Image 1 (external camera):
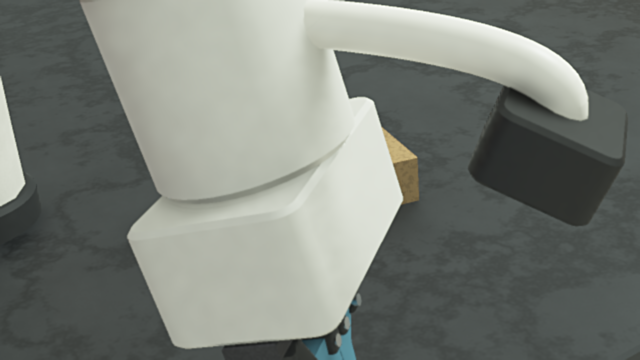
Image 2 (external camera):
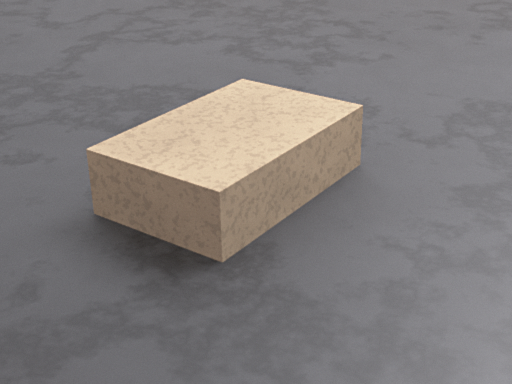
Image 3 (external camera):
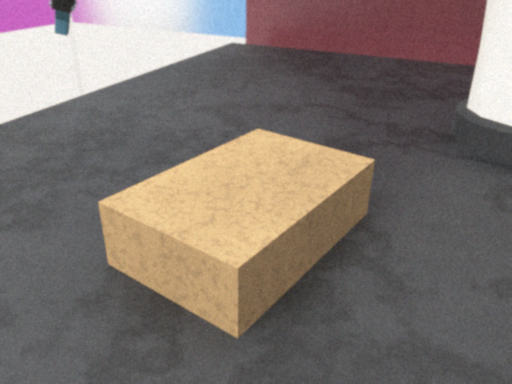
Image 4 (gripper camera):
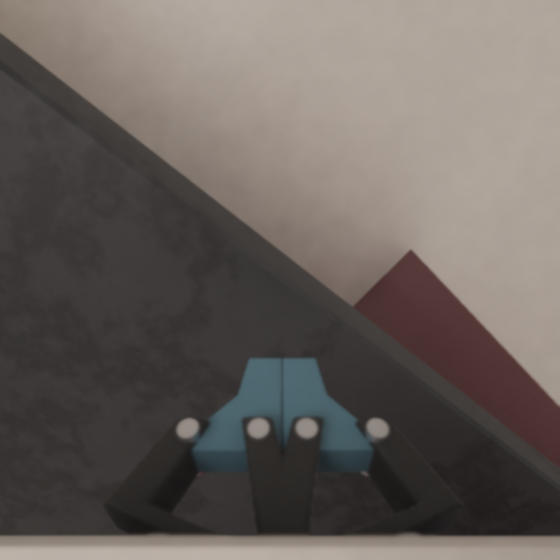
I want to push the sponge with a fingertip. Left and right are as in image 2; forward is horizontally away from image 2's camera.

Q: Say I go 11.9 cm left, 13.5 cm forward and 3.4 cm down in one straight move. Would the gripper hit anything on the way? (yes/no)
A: no
